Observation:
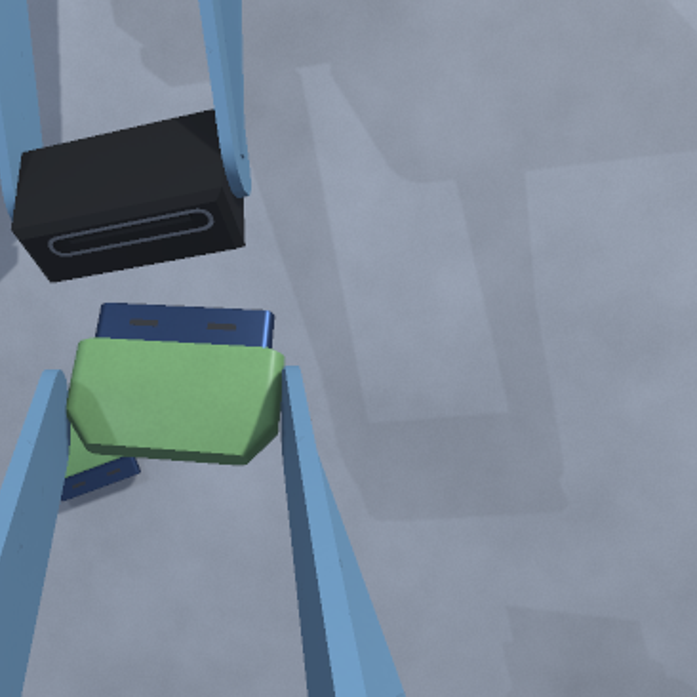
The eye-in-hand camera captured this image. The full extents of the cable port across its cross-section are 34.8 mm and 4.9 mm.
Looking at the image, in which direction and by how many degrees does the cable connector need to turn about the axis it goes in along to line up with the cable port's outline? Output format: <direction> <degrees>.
counterclockwise 9

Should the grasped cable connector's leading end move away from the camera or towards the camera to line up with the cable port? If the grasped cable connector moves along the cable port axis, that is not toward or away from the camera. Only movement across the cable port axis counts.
Away

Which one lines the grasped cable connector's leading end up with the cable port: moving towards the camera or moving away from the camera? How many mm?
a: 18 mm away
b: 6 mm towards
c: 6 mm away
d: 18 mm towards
c

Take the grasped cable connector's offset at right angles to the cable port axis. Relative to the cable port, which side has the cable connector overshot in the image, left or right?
Right

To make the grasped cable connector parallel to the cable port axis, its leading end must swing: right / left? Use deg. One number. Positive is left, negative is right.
7

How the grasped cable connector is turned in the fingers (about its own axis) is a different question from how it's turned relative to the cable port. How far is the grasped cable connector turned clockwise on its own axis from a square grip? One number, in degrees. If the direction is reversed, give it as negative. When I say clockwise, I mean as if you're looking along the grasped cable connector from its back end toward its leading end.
-6

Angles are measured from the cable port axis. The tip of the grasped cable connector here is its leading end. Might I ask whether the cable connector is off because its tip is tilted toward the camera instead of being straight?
Yes

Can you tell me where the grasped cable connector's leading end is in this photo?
(186, 310)

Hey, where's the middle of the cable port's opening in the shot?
(129, 233)

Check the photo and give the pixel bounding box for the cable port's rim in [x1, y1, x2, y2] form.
[50, 210, 210, 254]

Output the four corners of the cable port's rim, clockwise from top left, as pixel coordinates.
(50, 241), (203, 210), (210, 225), (59, 254)

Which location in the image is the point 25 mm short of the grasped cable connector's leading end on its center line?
(168, 431)

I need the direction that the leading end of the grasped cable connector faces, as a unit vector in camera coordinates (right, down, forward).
[0.12, -0.91, 0.40]

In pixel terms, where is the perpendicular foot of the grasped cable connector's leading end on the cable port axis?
(124, 326)

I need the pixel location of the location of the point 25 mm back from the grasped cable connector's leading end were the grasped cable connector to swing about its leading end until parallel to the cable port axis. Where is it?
(186, 426)

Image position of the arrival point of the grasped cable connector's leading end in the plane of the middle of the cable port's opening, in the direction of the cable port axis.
(187, 216)

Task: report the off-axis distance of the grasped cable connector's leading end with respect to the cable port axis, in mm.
13 mm
